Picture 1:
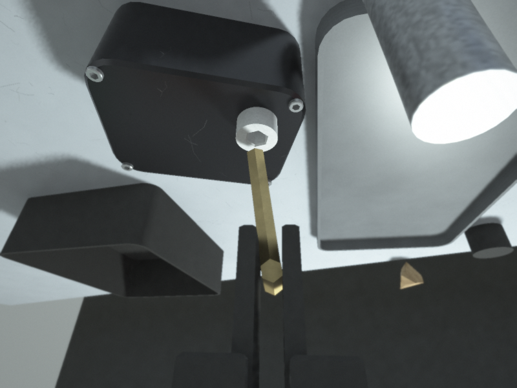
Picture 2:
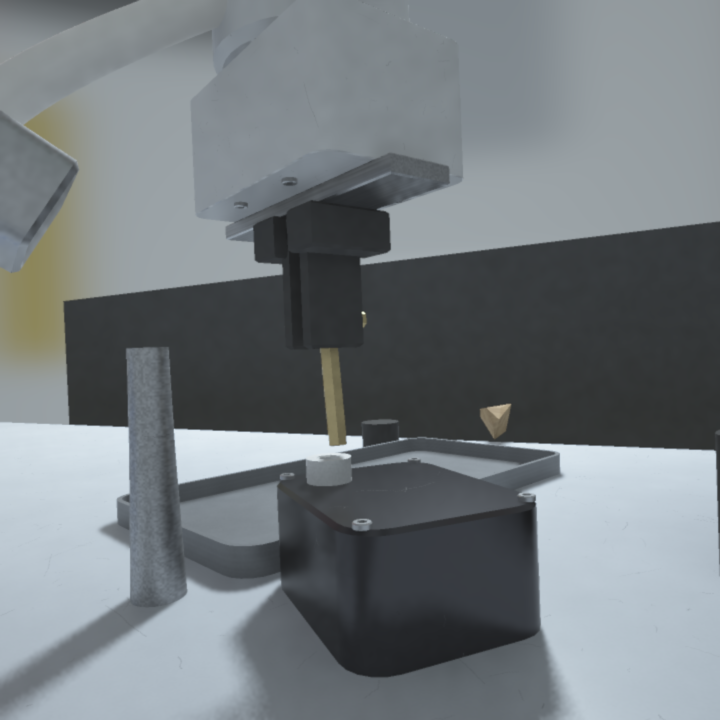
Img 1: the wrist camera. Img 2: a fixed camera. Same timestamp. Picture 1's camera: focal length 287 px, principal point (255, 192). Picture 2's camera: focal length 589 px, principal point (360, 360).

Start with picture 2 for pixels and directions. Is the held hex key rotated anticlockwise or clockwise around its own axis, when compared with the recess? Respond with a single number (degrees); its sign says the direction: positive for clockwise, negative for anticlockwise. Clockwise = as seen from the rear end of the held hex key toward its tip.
-14.4
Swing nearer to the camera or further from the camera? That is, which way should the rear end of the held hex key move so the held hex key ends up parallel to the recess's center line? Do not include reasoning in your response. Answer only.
nearer
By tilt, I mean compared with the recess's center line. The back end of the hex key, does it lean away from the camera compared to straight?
Yes
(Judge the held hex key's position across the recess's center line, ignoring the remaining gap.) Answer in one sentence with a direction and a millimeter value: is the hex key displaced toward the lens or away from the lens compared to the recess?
It is displaced 1.5 mm away from the lens.
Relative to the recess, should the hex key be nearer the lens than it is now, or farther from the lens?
Nearer
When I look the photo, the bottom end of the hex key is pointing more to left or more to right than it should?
right
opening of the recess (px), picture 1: (256, 138)
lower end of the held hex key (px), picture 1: (255, 152)
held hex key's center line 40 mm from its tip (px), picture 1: (269, 254)
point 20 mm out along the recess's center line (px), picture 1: (255, 183)
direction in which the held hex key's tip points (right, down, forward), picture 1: [-0.11, -0.86, 0.50]
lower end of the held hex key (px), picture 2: (338, 445)
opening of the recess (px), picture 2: (328, 457)
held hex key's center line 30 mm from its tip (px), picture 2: (330, 361)
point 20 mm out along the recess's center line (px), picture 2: (326, 400)
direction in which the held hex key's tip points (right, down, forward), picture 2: [0.10, 0.99, -0.11]
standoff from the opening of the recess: 3.6 mm
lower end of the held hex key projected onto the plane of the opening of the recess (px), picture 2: (338, 455)
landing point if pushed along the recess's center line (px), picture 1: (255, 145)
